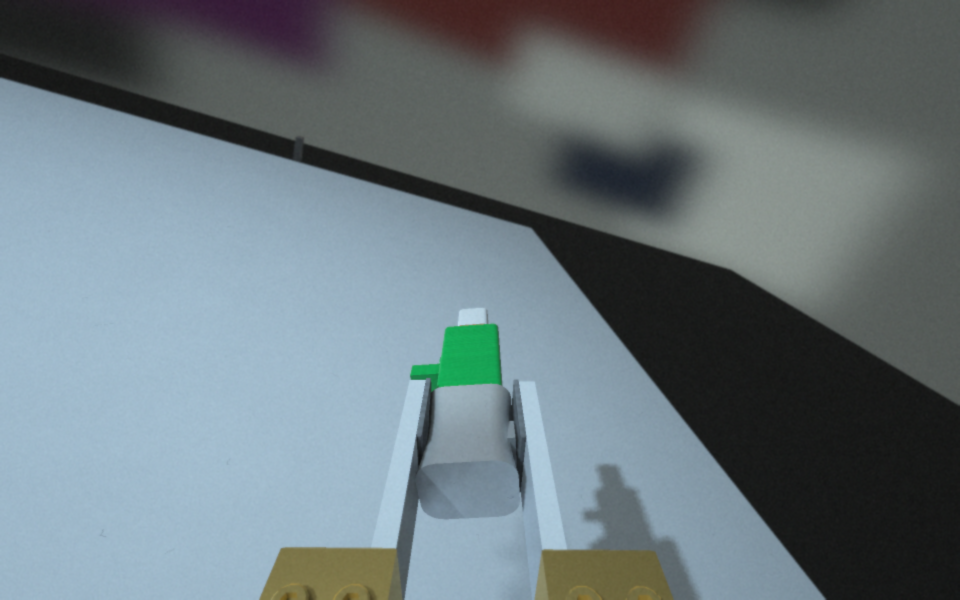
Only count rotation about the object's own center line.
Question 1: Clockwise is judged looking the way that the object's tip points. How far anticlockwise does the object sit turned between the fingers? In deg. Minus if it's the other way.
6

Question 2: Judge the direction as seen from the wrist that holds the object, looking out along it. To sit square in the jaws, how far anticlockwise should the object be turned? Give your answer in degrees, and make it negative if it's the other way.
-6
